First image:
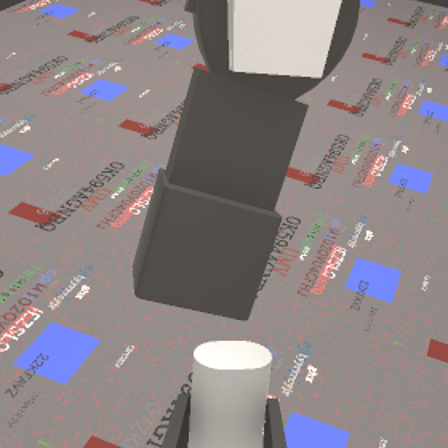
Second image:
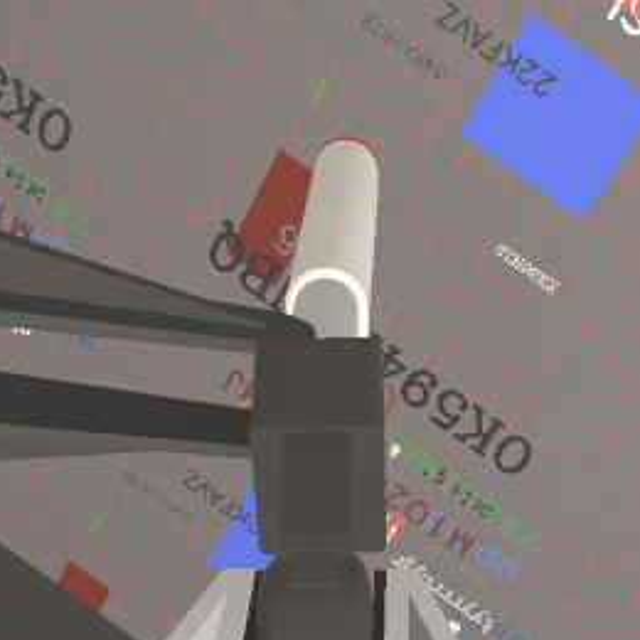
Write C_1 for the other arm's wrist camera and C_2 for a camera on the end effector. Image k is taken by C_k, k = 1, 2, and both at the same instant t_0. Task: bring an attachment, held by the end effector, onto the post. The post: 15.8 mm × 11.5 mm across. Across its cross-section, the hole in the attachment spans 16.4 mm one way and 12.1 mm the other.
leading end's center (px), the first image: (188, 293)
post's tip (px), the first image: (233, 354)
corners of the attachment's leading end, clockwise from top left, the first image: (131, 265), (233, 288), (249, 322), (134, 298)
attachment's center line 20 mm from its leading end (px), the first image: (217, 195)
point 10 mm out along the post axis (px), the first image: (237, 309)
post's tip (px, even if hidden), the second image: (311, 426)
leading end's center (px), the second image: (320, 401)
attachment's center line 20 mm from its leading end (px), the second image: (320, 489)
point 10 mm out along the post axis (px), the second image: (307, 454)
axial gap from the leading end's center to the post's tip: 12 mm
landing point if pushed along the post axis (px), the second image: (325, 368)
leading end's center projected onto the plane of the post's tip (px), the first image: (184, 349)

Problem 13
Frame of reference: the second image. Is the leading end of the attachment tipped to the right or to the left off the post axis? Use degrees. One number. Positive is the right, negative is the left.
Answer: -4

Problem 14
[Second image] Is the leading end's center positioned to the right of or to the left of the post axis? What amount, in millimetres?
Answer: right, 1 mm

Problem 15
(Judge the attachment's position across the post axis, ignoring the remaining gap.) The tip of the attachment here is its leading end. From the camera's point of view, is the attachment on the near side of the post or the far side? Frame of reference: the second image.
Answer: The near side.

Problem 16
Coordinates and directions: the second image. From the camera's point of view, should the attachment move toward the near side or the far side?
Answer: Toward the far side.

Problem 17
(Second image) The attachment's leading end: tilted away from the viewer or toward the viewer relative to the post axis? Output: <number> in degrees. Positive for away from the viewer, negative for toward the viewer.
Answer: -12
